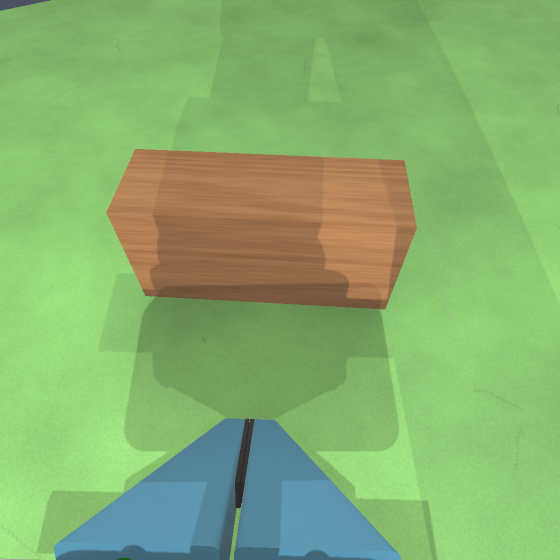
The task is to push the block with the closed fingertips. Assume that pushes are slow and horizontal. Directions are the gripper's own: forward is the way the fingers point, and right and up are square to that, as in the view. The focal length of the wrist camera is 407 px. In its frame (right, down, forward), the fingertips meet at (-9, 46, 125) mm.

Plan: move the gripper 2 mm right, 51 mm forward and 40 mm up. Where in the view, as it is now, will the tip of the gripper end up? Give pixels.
(264, 266)

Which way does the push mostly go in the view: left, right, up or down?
up

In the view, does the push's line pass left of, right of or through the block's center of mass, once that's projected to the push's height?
Through it

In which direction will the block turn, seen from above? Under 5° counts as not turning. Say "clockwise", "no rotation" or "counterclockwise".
no rotation

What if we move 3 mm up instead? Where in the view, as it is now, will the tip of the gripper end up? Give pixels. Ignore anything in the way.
(249, 420)
